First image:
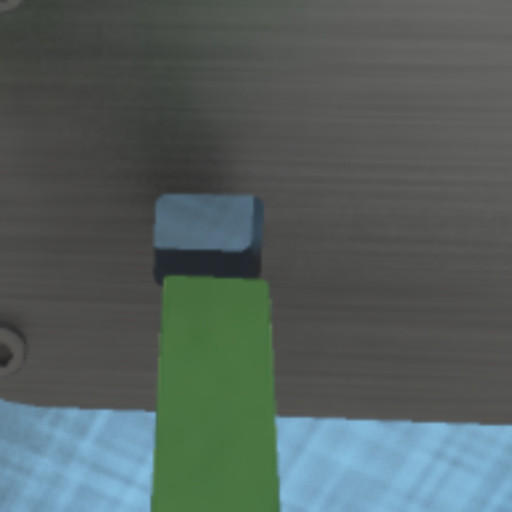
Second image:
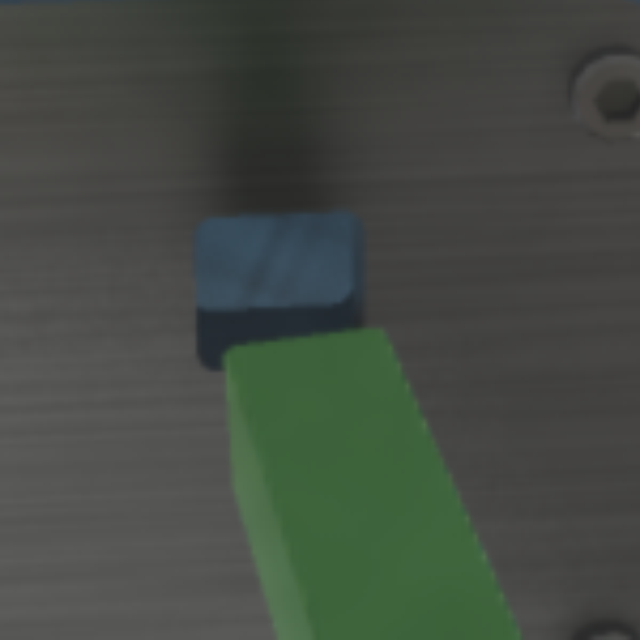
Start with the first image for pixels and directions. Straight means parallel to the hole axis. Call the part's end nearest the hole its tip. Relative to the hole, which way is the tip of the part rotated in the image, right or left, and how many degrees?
Right, 5.6 degrees

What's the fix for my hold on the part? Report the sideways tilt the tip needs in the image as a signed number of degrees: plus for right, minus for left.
-5.6°
